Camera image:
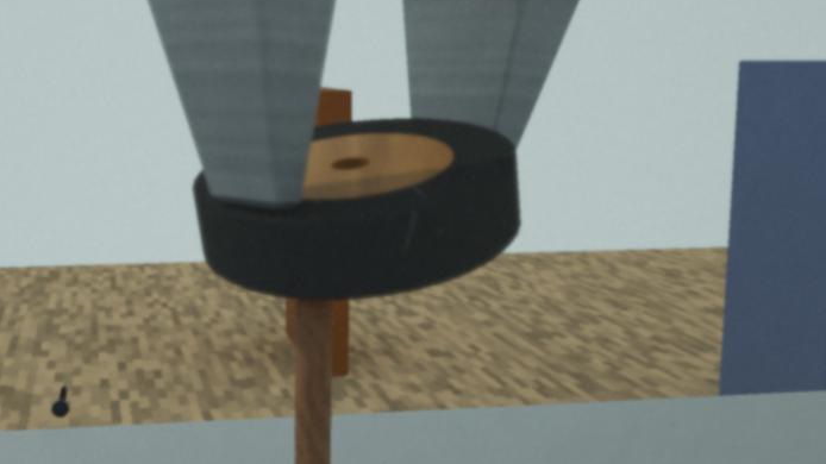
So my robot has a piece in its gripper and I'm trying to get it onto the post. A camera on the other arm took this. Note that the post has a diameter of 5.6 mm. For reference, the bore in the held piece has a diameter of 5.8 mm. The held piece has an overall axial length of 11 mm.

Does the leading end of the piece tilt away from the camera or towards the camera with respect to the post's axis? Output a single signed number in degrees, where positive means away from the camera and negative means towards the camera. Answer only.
12
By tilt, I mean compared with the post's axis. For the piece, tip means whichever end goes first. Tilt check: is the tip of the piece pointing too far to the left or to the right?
right
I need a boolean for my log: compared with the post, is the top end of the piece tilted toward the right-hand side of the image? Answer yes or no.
no
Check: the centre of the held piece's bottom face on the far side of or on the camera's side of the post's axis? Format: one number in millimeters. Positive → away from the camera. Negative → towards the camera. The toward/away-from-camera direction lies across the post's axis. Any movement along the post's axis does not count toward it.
2.4
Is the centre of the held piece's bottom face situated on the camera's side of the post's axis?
No
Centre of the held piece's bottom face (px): (358, 233)
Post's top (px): (313, 299)
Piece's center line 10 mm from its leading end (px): (351, 171)
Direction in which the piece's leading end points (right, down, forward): [0.15, 0.94, 0.30]
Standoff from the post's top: 9.8 mm
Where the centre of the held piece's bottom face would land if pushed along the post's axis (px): (357, 296)
